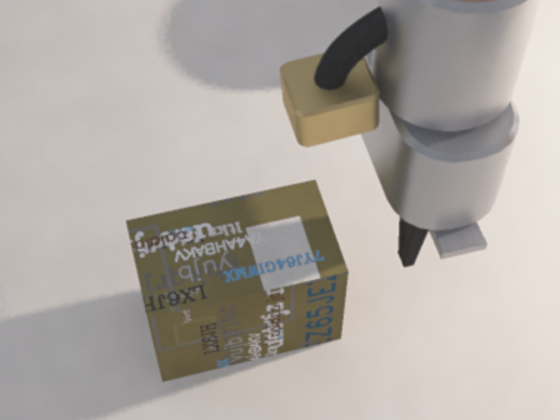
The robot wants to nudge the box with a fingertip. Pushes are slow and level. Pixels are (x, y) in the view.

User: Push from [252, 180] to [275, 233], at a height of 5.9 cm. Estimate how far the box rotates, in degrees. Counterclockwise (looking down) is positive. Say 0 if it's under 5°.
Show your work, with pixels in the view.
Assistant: In the view, it goes mostly down.
The center of mass is at [237, 282]. Projected to the push's height, it's at [236, 263].
The push's line passes right of the center of mass.
Pushing down, right of the center of mass, turns it clockwise.
Answer: -19
